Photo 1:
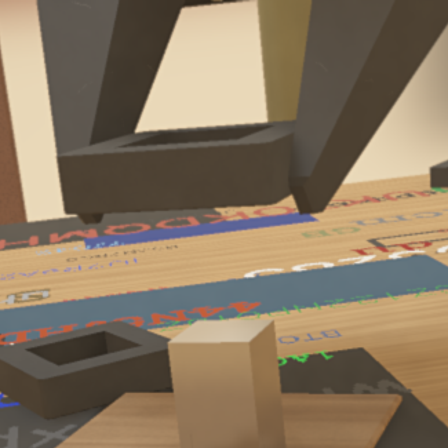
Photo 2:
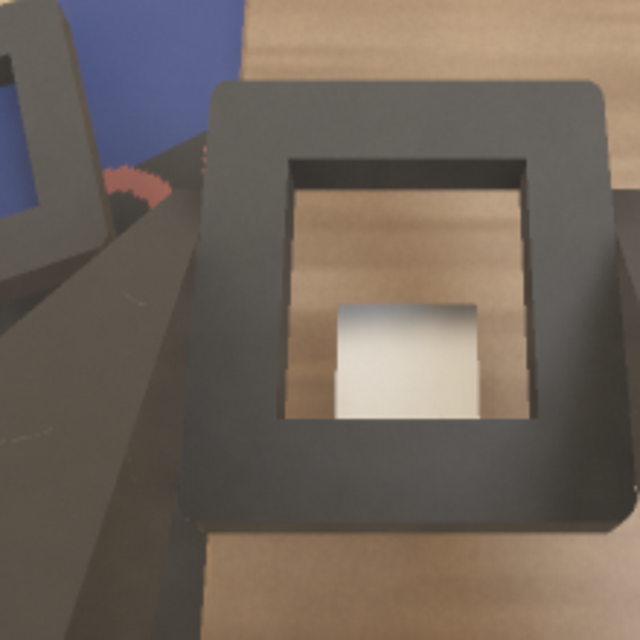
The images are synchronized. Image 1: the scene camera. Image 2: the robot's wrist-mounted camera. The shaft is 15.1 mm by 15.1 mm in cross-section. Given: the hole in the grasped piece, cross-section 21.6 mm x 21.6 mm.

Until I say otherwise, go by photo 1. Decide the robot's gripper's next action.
It's lined up and straight, so guide it straight on.
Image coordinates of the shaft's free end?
(222,330)
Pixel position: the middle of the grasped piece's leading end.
(203,192)
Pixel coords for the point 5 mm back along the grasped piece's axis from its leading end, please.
(200,163)
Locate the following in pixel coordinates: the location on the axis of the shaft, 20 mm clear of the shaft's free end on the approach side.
(210,220)
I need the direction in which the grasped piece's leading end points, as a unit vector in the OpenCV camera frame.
[0.09, 0.95, 0.30]
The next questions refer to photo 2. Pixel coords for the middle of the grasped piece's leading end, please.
(407,308)
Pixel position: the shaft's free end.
(407,378)
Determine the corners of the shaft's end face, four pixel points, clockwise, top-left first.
(338,304), (476,304), (480,457), (334,457)
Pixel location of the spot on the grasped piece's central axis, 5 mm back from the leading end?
(407,294)
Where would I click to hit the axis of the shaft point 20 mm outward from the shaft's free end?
(407,338)
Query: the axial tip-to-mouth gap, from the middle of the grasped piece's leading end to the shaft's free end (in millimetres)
25.1 mm
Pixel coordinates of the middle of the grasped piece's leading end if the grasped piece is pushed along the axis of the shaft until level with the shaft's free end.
(407,362)
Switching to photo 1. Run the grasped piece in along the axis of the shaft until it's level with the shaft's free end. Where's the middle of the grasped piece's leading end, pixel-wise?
(219,333)
